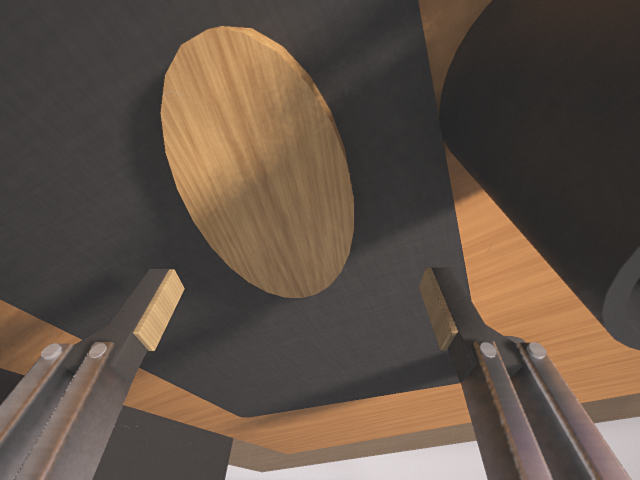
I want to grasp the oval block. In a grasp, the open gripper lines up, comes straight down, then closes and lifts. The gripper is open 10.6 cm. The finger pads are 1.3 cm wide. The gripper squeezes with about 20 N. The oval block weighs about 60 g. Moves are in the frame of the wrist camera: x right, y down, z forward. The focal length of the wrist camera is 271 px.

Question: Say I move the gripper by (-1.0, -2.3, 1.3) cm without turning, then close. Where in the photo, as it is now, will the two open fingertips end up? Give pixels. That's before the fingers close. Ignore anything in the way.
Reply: (172, 228) and (391, 226)

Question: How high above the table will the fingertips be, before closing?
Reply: 0.8 cm

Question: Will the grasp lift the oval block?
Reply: Yes.

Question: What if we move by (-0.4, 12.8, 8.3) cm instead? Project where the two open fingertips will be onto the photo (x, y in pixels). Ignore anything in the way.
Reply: (232, 433) and (374, 433)

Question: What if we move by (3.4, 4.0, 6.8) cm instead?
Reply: (280, 322) and (434, 322)

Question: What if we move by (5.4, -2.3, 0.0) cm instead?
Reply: (303, 225) and (546, 223)

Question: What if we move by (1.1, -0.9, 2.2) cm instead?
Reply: (222, 255) and (426, 253)
